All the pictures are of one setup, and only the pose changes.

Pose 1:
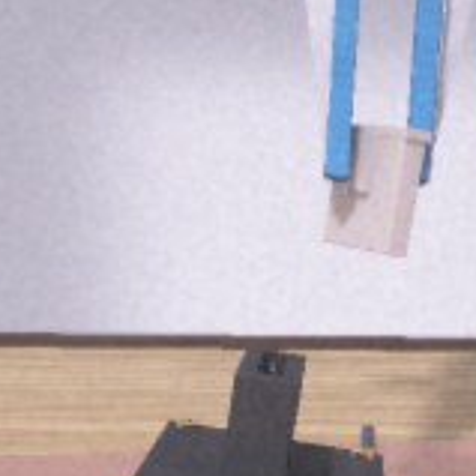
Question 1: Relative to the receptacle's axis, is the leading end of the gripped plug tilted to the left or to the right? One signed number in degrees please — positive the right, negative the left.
0

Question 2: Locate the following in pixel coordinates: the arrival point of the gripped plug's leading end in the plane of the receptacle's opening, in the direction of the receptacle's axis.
(340, 375)

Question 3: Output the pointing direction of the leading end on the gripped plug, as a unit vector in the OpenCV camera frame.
[-0.15, 0.95, 0.27]

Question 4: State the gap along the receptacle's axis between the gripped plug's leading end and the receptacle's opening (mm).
28

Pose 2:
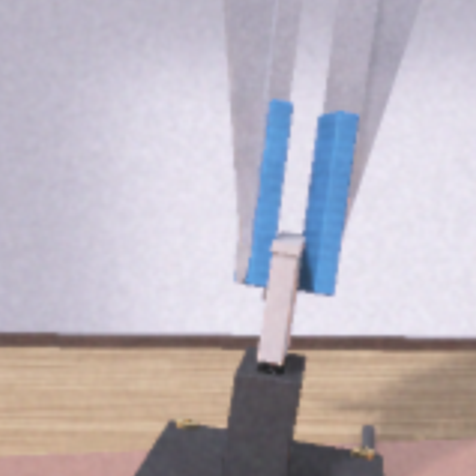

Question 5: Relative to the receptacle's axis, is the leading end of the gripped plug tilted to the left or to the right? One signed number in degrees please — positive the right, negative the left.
0

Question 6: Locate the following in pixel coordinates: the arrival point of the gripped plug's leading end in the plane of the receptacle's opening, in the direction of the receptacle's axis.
(272, 363)

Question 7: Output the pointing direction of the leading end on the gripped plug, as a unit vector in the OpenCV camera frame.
[-0.15, 0.94, 0.32]

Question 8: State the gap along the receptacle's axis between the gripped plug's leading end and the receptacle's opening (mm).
2

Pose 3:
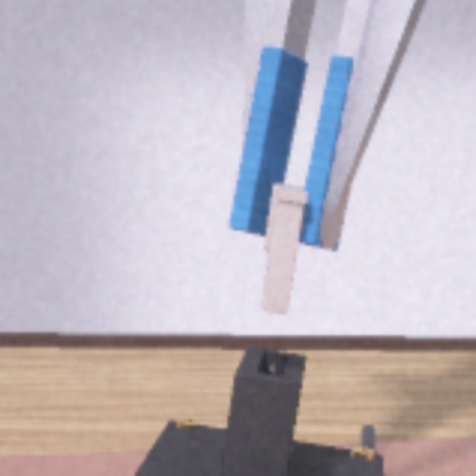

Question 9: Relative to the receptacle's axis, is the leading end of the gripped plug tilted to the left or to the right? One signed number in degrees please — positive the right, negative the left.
0

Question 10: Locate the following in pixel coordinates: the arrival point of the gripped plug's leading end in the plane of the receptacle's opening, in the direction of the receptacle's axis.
(265, 361)

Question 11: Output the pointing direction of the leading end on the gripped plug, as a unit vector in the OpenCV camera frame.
[-0.15, 0.94, 0.31]

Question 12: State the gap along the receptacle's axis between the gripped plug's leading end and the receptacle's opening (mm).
13

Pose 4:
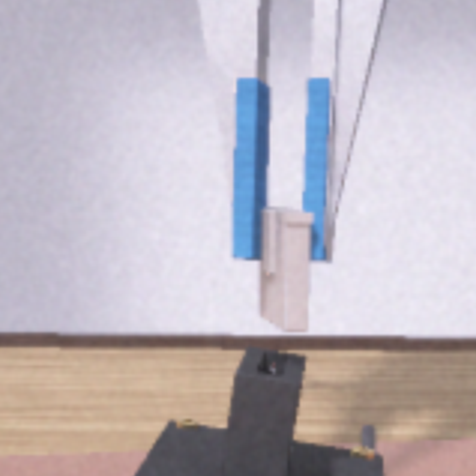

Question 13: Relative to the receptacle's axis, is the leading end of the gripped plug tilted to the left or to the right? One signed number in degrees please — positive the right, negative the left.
8

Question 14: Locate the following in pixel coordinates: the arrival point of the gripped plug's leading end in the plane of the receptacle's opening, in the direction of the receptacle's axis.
(277, 357)

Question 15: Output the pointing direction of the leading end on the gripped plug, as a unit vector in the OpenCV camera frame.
[-0.01, 0.95, 0.31]

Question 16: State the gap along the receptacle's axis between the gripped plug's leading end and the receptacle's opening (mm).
8

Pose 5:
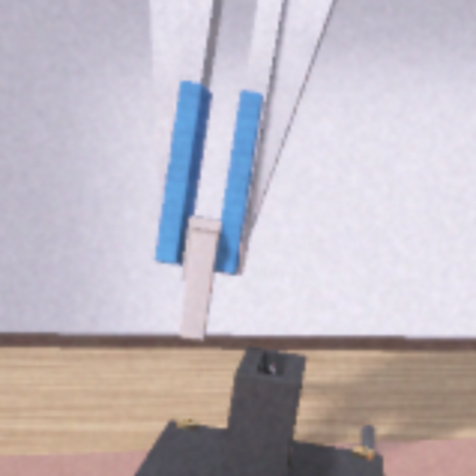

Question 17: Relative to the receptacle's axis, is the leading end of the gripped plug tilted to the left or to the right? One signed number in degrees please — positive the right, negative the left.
0

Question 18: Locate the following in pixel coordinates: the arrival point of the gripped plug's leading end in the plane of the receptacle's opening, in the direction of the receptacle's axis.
(191, 347)

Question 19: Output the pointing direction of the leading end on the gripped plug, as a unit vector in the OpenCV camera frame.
[-0.16, 0.95, 0.26]

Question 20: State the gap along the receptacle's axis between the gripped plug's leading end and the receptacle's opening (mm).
3

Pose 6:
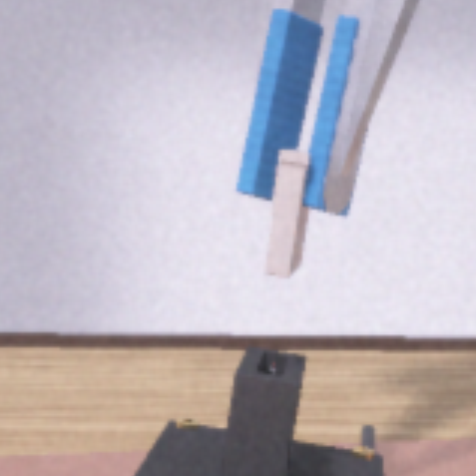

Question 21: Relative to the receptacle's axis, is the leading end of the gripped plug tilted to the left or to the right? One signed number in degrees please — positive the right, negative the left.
0

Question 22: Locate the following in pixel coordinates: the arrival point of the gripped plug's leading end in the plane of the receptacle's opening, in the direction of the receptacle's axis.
(269, 361)

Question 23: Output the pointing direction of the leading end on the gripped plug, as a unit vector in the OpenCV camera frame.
[-0.15, 0.94, 0.31]

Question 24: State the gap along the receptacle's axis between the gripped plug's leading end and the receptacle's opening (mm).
21

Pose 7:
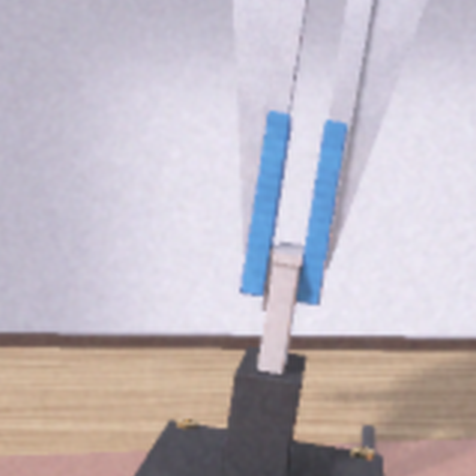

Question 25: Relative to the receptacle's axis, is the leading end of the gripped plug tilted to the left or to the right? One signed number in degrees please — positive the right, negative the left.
0

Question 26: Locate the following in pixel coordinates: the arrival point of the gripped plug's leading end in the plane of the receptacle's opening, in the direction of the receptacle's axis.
(272, 363)

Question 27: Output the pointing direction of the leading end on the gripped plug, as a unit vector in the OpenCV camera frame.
[-0.15, 0.94, 0.31]

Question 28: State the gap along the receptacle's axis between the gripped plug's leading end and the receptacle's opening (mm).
0

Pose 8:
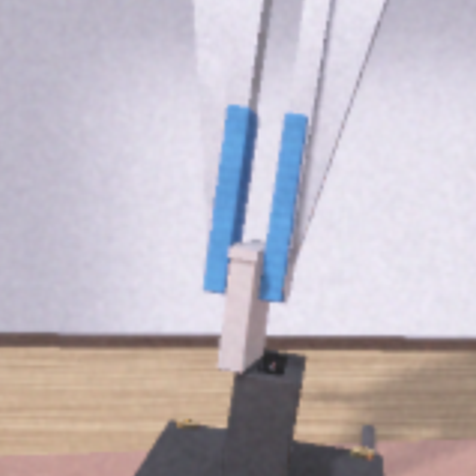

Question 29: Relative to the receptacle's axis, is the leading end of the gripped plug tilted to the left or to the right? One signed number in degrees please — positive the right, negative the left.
1

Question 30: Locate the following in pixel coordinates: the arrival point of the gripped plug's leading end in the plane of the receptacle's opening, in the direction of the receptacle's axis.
(240, 362)

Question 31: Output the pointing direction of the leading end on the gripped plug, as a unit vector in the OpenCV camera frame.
[-0.13, 0.94, 0.31]

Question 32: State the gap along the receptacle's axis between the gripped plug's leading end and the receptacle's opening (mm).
0
